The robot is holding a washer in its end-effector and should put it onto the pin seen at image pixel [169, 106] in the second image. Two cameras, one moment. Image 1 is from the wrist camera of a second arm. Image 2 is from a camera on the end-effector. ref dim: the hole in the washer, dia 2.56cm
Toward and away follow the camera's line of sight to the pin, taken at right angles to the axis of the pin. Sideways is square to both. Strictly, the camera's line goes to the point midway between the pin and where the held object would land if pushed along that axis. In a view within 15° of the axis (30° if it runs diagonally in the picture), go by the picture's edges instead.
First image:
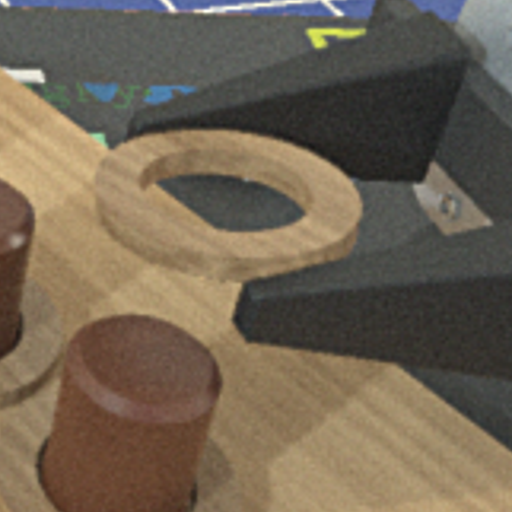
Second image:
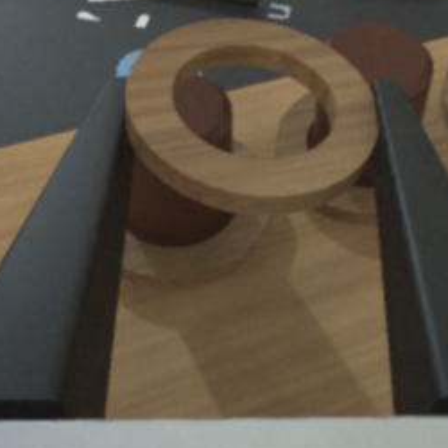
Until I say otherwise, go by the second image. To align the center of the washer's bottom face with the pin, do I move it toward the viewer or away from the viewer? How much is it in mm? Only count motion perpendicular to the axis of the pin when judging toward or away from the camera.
17.3 mm away
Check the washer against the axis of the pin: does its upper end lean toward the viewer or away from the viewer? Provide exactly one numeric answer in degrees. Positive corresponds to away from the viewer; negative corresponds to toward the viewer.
1.2
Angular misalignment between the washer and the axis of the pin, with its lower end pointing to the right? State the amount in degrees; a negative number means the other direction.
-8.7
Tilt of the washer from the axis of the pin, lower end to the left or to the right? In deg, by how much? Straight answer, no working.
8.7 degrees left
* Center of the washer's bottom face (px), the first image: [221, 213]
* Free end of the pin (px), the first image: [145, 358]
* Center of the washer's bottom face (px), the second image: [251, 118]
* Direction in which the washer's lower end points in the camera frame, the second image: [-0.20, 0.72, 0.67]
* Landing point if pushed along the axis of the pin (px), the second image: [250, 174]
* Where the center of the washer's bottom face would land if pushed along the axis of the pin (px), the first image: [203, 280]
